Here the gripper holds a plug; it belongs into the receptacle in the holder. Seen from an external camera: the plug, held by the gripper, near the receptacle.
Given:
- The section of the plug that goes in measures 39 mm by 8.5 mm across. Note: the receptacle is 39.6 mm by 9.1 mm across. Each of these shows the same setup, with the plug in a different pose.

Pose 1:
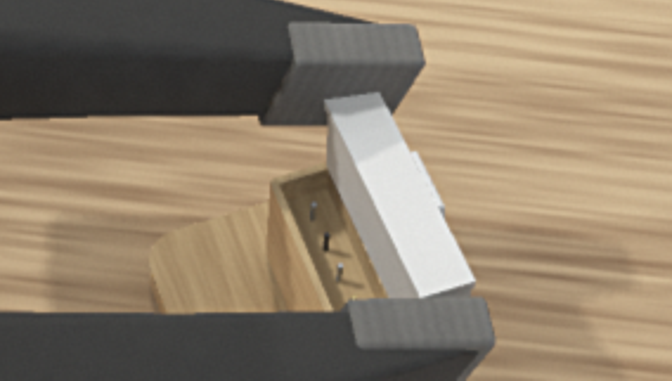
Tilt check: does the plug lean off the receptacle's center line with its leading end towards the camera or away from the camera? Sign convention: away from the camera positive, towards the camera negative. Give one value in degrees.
-7

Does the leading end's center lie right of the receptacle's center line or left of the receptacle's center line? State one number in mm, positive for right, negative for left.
7

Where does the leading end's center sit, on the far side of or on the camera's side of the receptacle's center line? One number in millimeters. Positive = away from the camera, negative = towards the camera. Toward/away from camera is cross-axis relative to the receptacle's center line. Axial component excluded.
5
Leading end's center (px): [394, 251]
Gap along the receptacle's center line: 3 mm

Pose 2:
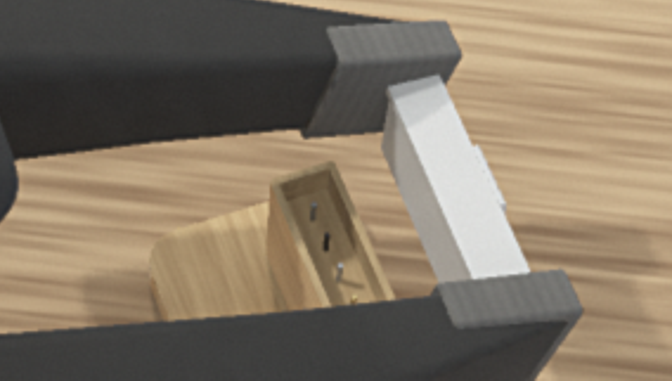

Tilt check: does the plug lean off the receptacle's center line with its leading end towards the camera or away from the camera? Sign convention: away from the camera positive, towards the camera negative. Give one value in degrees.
-3

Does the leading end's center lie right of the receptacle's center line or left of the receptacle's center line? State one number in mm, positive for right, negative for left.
15

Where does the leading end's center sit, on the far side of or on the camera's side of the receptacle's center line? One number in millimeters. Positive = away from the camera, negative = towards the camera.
9
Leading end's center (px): [446, 239]
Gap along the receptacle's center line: 2 mm

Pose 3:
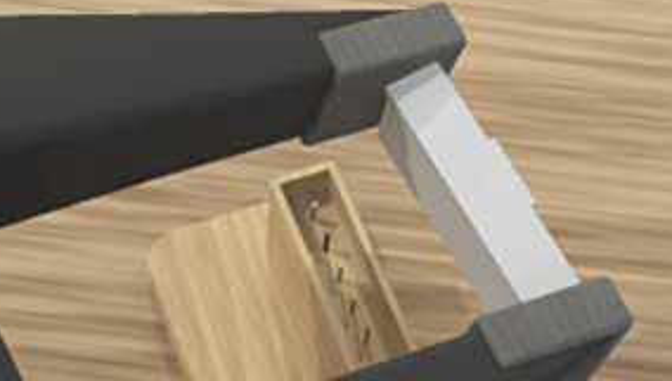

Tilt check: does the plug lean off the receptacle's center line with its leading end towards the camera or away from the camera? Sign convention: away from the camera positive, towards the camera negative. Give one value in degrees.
7

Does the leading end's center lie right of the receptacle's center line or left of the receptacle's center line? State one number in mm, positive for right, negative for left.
17

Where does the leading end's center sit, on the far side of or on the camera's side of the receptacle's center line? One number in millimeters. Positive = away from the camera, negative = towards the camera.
-3
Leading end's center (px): [466, 229]
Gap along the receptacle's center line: 28 mm

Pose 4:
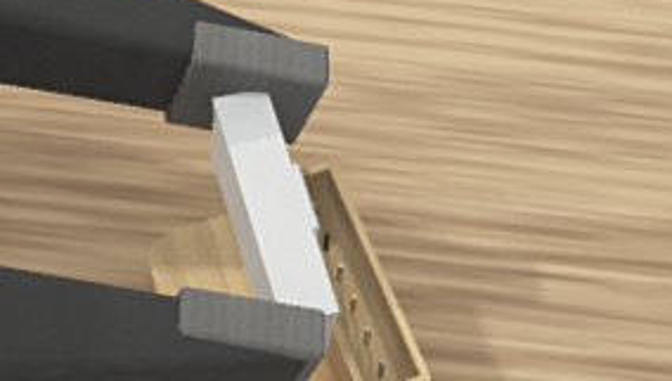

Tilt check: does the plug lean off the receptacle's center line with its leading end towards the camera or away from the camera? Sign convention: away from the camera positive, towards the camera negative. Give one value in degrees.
1

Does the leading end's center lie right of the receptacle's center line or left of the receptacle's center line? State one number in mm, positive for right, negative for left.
-14

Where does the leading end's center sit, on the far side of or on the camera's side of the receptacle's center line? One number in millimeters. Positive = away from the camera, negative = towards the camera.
1
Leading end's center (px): [266, 252]
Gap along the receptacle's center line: 3 mm

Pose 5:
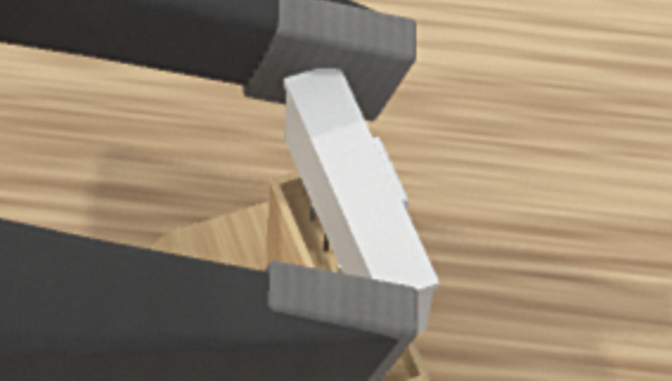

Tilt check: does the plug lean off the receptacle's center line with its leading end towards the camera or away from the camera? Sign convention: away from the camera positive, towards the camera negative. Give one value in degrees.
0

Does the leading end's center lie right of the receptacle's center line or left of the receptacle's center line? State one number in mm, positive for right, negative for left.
0

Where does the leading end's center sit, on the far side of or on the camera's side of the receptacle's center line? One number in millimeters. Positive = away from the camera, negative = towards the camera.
0
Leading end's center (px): [352, 232]
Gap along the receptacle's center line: 15 mm

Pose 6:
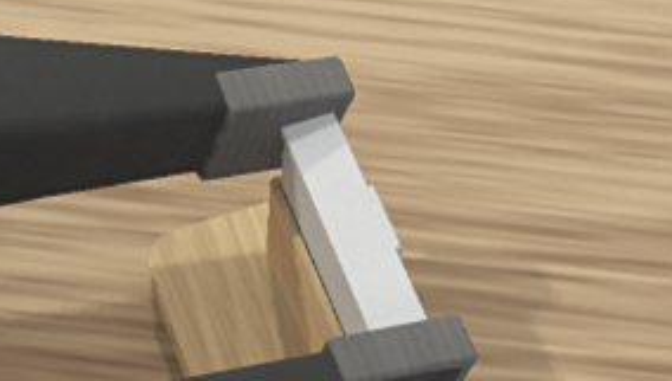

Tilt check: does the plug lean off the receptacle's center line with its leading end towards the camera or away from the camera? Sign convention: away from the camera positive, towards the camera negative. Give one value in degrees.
0

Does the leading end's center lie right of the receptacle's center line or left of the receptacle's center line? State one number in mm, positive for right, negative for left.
0

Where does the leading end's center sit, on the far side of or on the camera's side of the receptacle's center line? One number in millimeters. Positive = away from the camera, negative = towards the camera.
0
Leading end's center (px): [347, 276]
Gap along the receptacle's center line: 0 mm

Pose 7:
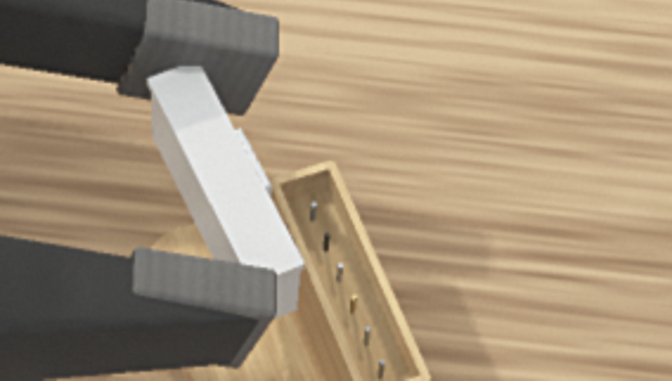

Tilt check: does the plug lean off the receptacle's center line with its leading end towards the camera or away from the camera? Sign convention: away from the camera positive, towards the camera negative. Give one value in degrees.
0

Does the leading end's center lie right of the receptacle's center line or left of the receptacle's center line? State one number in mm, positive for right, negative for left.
-21

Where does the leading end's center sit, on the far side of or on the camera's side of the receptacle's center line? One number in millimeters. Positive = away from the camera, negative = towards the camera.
7
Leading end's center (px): [222, 220]
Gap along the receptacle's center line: 2 mm

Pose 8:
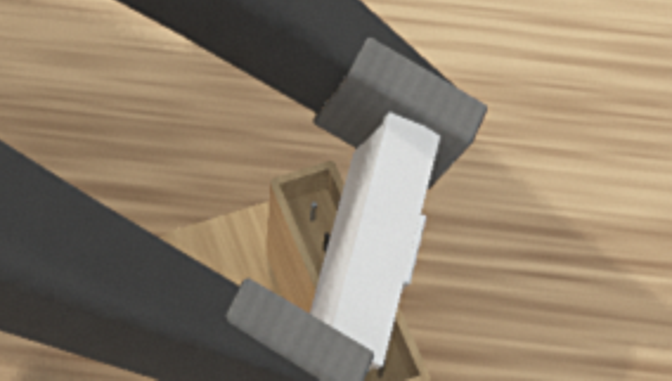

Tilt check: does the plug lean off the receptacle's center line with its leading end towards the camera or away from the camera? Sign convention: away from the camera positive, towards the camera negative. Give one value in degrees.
7

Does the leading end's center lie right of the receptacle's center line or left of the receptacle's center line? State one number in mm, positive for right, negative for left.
0

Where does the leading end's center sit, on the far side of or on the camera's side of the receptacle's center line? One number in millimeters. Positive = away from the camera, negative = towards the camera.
0
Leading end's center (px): [348, 268]
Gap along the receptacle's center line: 3 mm
